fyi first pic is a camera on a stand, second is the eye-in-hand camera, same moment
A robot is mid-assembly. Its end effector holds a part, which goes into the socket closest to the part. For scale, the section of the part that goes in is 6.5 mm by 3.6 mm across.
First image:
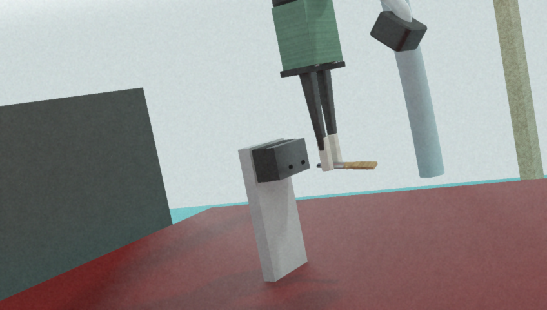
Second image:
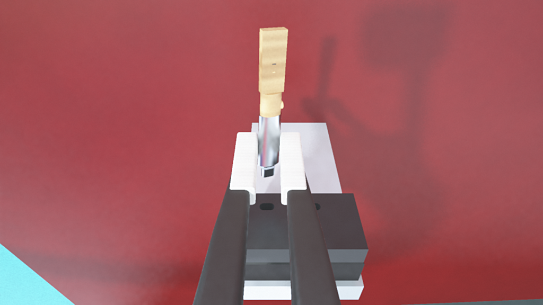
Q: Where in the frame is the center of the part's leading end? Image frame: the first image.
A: (318, 165)

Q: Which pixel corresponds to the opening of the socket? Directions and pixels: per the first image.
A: (303, 162)

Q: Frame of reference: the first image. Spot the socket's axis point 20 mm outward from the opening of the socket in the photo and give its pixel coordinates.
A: (319, 160)

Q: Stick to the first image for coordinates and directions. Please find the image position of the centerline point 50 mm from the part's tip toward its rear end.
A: (361, 165)

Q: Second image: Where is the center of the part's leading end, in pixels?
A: (267, 174)

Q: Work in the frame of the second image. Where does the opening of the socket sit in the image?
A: (266, 206)

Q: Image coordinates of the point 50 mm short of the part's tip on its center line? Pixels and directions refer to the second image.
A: (272, 70)

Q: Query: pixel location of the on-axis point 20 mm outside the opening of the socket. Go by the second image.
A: (266, 178)

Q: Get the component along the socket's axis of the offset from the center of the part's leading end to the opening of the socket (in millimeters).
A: 18 mm

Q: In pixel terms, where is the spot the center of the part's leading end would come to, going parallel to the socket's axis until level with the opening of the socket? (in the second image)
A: (267, 199)

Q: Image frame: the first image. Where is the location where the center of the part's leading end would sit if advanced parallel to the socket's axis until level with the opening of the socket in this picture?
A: (303, 166)

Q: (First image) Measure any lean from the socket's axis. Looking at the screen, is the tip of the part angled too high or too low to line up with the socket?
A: Too high

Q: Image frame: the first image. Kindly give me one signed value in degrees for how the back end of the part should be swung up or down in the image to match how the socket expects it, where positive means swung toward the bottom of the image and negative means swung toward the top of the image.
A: -4.9°

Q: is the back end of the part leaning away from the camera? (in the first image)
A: no

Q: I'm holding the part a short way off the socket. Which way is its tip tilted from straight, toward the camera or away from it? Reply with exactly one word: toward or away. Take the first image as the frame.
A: away

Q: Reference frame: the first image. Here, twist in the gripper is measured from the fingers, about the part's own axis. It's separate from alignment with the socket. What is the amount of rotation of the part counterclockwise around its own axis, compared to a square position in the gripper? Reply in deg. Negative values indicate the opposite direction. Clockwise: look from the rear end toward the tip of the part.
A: 20.9

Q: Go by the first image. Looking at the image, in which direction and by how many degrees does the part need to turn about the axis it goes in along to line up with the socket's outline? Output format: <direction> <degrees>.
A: clockwise 20.8

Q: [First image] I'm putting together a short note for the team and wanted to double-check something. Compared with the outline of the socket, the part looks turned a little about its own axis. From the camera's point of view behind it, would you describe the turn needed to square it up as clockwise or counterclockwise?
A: Clockwise

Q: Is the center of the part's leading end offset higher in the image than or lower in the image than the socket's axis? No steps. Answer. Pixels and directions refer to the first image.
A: lower

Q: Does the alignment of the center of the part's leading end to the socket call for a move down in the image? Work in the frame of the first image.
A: no

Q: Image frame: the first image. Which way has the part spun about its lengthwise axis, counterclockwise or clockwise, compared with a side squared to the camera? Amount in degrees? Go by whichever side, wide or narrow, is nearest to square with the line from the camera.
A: Can't tell exactly from this view: somewhere between 26.0° counterclockwise and 91.0° counterclockwise. A closer look or another angle would help.
